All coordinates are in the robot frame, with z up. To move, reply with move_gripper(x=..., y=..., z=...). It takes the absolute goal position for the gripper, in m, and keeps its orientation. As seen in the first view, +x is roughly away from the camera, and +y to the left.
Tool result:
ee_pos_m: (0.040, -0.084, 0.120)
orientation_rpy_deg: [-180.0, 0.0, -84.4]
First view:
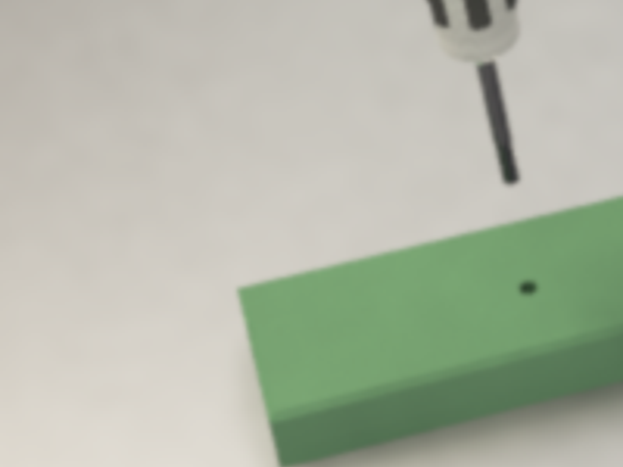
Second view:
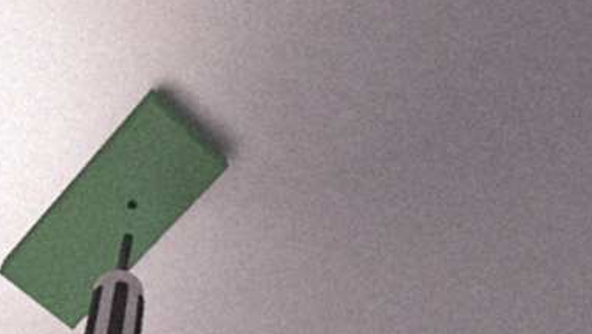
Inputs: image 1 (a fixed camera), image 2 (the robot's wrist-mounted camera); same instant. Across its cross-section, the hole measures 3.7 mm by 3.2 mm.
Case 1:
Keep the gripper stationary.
move_gripper(x=0.040, y=-0.084, z=0.120)
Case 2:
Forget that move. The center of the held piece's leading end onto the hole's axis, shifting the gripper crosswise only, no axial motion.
move_gripper(x=0.041, y=-0.085, z=0.120)
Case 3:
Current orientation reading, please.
[-180.0, 0.0, -84.4]
